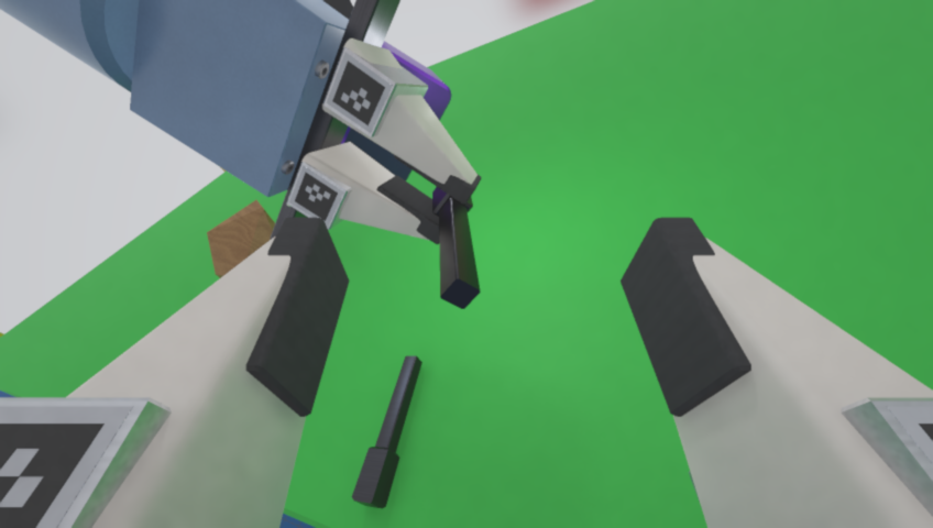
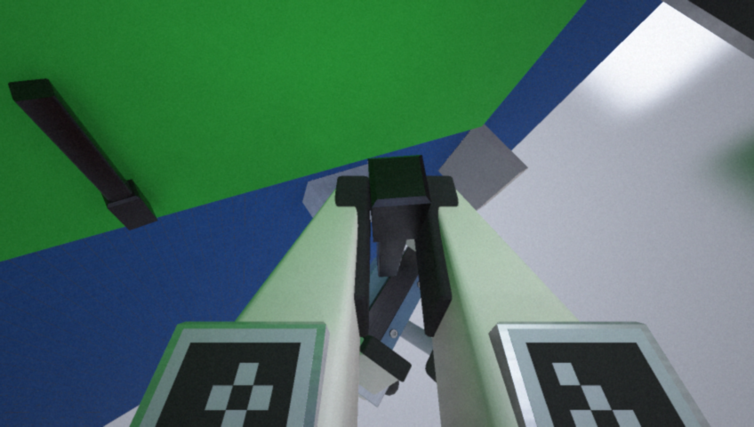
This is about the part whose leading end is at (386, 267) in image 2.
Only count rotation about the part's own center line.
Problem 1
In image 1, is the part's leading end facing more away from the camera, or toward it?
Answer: Toward
